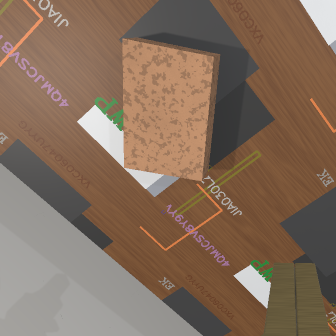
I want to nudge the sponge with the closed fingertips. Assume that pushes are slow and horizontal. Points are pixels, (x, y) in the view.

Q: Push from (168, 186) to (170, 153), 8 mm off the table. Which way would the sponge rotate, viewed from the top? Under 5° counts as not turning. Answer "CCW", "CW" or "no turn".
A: no turn
